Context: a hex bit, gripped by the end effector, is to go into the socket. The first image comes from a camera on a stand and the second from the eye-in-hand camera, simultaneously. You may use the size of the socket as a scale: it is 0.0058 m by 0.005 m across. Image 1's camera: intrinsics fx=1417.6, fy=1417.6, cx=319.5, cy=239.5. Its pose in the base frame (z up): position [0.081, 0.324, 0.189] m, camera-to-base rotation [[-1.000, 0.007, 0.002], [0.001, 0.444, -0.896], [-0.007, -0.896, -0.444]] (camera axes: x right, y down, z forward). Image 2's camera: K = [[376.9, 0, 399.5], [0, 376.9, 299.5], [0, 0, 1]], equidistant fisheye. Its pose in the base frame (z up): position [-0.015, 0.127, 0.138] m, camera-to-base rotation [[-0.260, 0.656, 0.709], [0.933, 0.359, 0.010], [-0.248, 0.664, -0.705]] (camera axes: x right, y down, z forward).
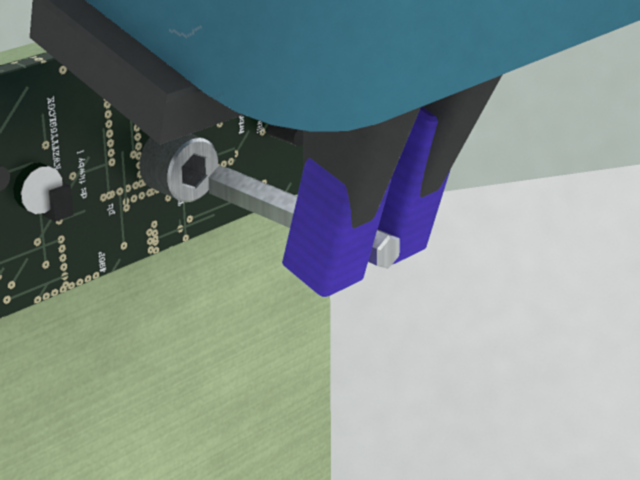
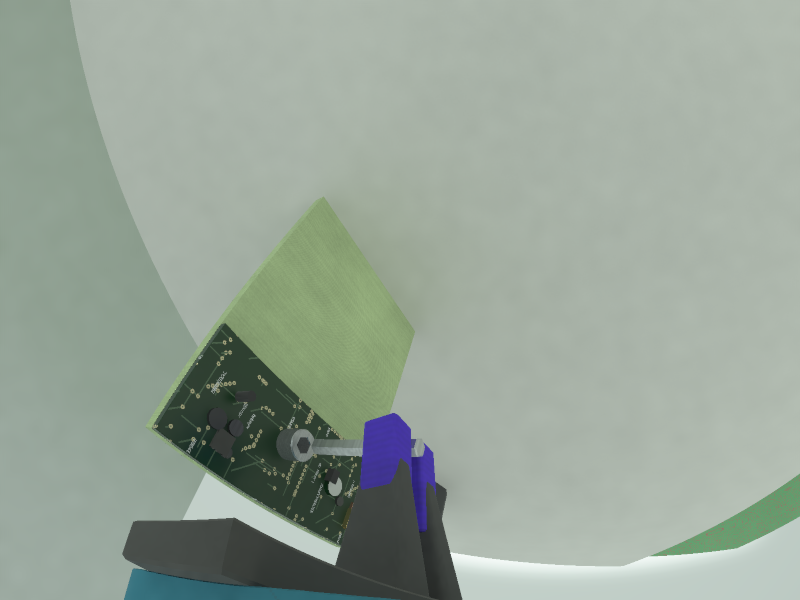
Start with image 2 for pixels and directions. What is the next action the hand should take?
It's lined up and straight, so guide it straight in.
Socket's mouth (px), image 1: [194, 171]
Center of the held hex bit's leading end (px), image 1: [218, 180]
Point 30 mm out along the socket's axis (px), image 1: [328, 227]
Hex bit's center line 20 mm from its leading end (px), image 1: [308, 218]
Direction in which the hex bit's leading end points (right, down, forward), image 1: [-0.71, -0.31, 0.63]
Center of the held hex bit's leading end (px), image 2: [316, 446]
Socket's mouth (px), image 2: [304, 445]
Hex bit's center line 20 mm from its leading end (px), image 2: [368, 447]
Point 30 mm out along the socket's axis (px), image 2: [381, 447]
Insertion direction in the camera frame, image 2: [-0.84, 0.21, 0.50]
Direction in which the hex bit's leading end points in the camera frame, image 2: [-0.84, 0.21, 0.50]
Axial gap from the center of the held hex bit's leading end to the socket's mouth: 0.0057 m
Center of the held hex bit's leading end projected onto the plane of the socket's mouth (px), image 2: [304, 445]
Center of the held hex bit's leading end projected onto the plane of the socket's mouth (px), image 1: [194, 170]
